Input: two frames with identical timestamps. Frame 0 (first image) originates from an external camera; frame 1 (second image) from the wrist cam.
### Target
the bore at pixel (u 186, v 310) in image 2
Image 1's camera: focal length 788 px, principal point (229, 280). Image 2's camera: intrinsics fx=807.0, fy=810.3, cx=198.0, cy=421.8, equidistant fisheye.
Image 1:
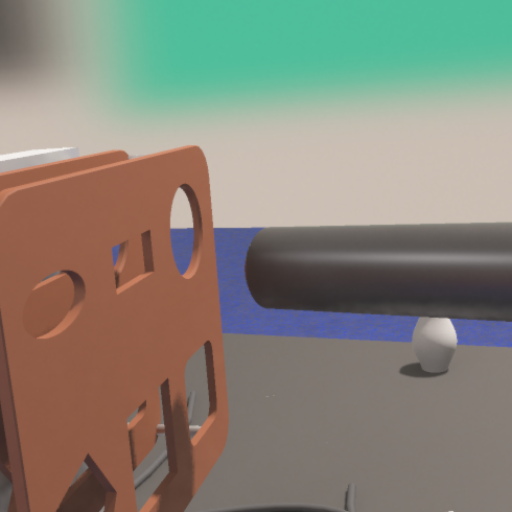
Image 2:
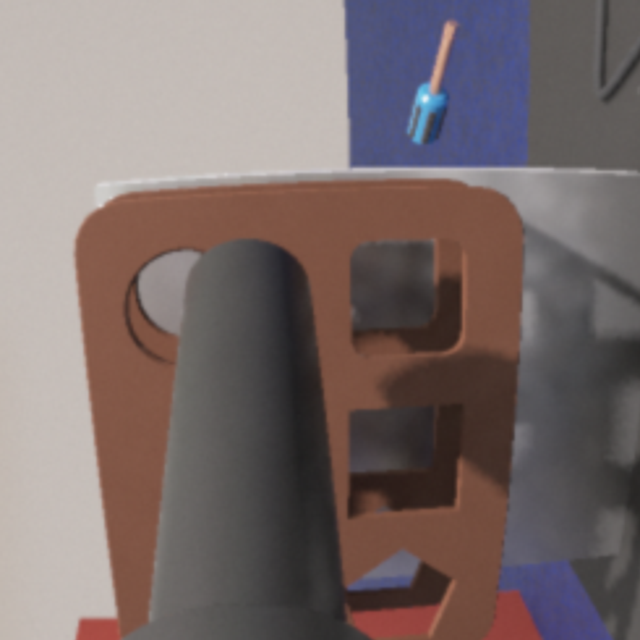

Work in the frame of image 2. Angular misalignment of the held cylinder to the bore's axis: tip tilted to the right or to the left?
Right

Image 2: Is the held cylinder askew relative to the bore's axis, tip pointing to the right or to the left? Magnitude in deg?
Right, 2 degrees

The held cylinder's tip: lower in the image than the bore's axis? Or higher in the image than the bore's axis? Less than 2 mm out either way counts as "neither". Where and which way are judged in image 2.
Higher

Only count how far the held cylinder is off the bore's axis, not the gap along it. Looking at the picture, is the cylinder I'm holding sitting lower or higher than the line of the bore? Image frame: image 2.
higher

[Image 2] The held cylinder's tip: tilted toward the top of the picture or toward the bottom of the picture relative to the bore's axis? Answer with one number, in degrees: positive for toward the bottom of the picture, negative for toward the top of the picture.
-20

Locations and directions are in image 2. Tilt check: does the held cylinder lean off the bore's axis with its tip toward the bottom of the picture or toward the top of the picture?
Up
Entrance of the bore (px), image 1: (187, 231)
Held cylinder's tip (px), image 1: (265, 267)
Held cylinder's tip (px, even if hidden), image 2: (247, 290)
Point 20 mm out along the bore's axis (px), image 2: (184, 327)
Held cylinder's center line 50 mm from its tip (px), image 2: (248, 423)
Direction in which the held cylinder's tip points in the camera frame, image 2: [0.05, -0.65, 0.76]
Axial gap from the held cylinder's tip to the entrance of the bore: 26.4 mm
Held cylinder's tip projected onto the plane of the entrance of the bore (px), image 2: (243, 271)
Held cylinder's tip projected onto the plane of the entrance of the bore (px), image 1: (199, 268)

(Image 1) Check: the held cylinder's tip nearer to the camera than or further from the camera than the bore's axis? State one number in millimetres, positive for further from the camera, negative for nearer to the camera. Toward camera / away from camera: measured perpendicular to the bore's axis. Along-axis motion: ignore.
13.1

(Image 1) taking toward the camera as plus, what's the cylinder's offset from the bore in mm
-13.1 mm
